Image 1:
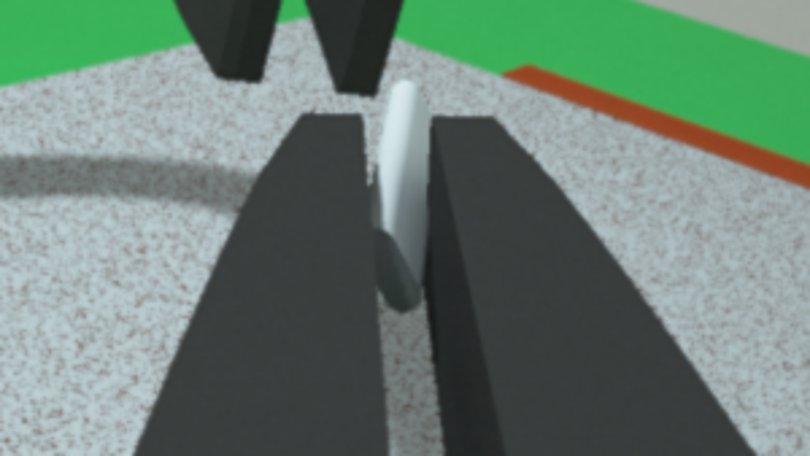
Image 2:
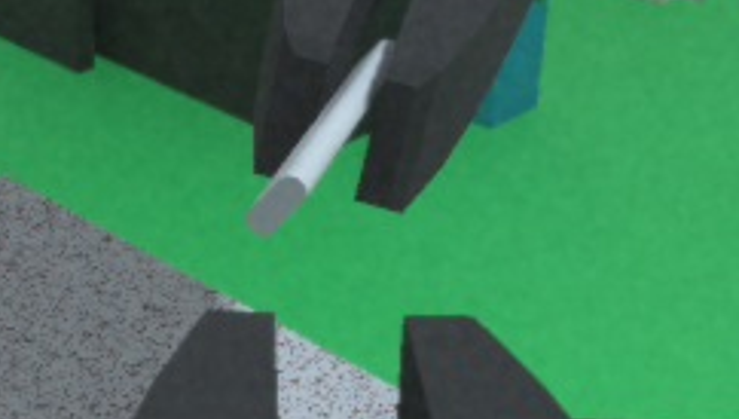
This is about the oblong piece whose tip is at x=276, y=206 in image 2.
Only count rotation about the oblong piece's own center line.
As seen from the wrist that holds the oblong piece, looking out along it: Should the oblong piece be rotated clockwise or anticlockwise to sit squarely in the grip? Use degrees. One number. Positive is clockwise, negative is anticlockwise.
28
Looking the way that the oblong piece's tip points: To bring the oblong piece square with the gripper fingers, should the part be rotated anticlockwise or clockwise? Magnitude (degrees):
clockwise, 28°
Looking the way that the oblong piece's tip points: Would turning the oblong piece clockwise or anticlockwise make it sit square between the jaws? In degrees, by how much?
clockwise, 28°
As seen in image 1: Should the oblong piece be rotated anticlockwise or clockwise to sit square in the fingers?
clockwise
